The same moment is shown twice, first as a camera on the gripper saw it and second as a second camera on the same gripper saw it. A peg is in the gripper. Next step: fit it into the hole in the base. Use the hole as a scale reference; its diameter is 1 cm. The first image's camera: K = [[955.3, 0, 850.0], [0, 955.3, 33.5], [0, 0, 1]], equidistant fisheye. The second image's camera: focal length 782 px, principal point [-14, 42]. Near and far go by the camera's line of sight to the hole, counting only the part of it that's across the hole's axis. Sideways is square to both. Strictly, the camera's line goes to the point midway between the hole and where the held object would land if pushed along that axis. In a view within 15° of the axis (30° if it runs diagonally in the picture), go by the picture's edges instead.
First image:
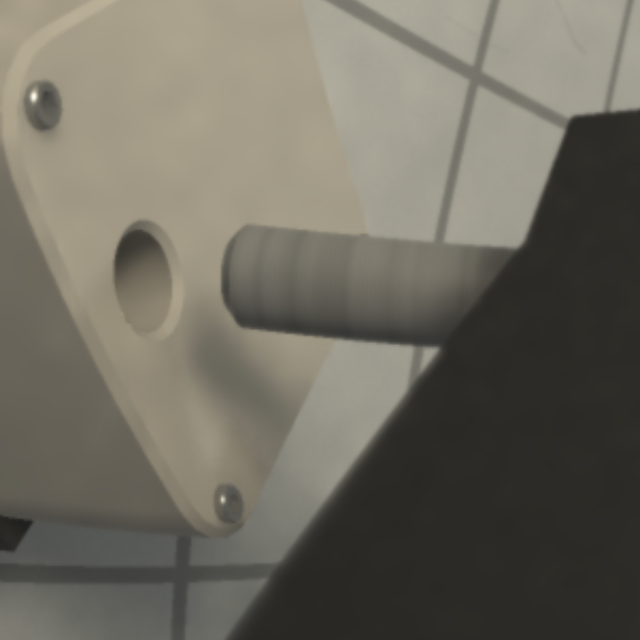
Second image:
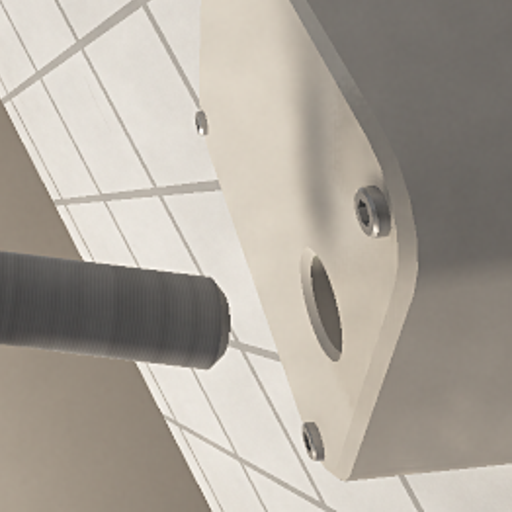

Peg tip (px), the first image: [232, 274]
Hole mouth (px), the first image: [150, 280]
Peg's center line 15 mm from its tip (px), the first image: [384, 290]
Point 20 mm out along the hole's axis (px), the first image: [318, 269]
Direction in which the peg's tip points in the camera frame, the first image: [-0.96, -0.08, -0.29]
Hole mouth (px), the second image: [319, 303]
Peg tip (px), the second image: [219, 323]
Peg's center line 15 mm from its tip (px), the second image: [82, 306]
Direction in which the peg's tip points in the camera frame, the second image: [0.99, 0.13, 0.01]
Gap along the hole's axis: 11 mm
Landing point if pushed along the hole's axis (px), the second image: [321, 311]
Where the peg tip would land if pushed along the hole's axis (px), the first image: [145, 279]
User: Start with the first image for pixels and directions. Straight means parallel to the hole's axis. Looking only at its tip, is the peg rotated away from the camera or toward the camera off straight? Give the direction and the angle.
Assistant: Toward the camera, 13°
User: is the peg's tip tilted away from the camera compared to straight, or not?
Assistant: no
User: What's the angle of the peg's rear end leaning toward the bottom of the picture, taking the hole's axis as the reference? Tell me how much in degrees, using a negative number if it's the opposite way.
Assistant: +10
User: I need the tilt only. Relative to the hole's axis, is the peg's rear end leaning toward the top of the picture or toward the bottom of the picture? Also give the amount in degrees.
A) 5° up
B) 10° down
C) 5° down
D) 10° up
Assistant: B
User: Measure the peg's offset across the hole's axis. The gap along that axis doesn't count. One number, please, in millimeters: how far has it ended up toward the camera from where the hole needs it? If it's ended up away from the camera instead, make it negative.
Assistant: +1 mm
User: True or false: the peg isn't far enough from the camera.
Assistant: True
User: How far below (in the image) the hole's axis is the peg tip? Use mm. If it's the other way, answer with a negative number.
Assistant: 0
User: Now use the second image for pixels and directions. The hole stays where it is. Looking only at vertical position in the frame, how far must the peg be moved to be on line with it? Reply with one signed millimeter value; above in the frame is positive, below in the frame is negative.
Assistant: +1 mm
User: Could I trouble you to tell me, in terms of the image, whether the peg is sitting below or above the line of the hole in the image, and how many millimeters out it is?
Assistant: Below, 1 mm
